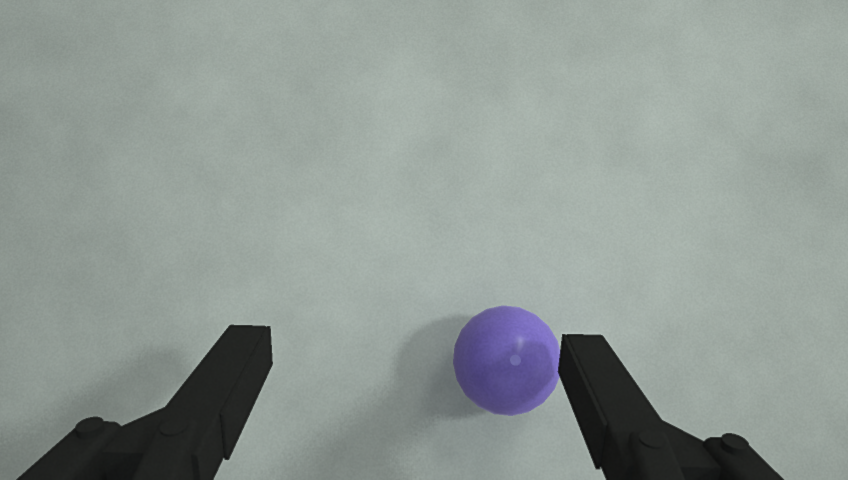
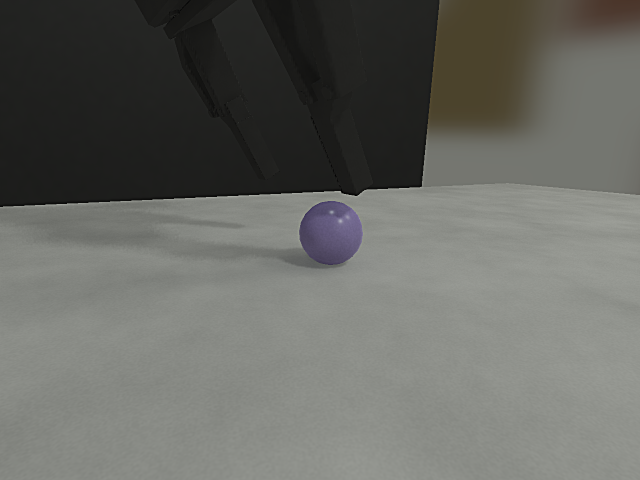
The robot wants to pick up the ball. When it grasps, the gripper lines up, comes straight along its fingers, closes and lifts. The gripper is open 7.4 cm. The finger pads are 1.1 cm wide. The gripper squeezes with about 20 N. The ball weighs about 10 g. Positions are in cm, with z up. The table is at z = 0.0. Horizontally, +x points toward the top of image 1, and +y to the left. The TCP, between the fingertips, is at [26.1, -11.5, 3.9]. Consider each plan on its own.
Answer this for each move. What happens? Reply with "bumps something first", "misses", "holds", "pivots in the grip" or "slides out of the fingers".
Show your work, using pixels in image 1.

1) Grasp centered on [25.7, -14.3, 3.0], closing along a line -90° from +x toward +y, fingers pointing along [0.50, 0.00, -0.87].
Open fingertips: [382, 364] and [653, 365]
Their height above the table: 3.0 cm
Way in: clear.
The fingers overlap it by 0.3 cm from their tips.
They meet a corner or a slope.
That's too steep for friction to hold.
Answer: slides out of the fingers

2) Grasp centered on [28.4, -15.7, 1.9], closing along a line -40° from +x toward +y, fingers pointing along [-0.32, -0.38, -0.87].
Open fingertips: [477, 369] and [629, 181]
Their height above the table: 1.9 cm
Way in: a finger hits the ball at [480, 370].
Answer: bumps something first
